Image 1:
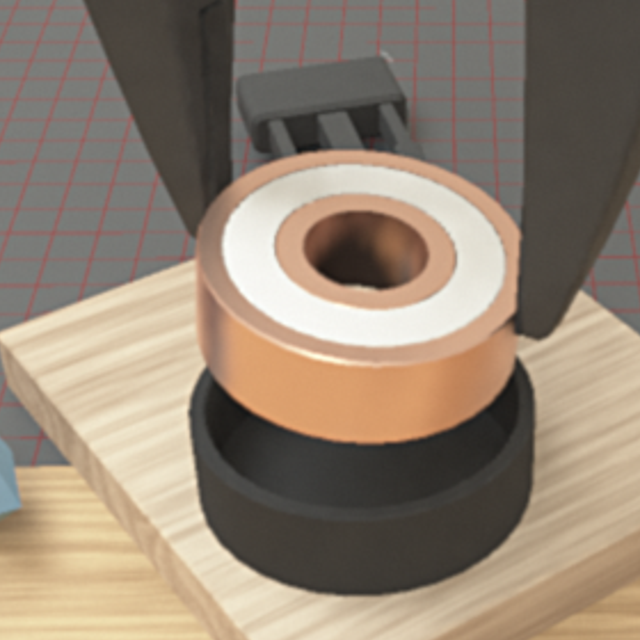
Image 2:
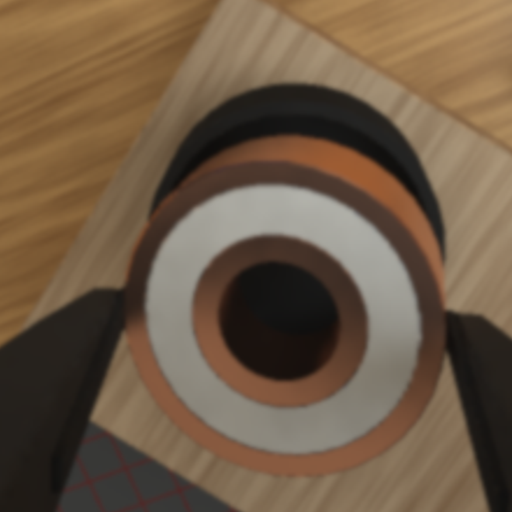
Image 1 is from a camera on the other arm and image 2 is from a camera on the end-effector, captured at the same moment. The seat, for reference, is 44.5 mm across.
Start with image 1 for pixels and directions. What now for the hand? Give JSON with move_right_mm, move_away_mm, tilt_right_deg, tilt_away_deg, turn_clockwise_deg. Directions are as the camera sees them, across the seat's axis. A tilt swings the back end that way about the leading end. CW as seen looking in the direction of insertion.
{"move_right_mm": 0.1, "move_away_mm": -0.1, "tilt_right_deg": -7, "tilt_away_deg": 5, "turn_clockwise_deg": 0}
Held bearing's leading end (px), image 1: (358, 326)
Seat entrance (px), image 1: (362, 398)
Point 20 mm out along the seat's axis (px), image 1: (357, 284)
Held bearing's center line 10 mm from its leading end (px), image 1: (363, 271)
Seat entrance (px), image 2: (294, 247)
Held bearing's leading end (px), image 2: (294, 281)
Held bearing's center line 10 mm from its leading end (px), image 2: (282, 309)
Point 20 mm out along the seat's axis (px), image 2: (292, 302)
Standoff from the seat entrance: 1.28 cm
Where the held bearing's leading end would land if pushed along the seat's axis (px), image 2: (295, 247)
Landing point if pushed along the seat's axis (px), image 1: (361, 398)
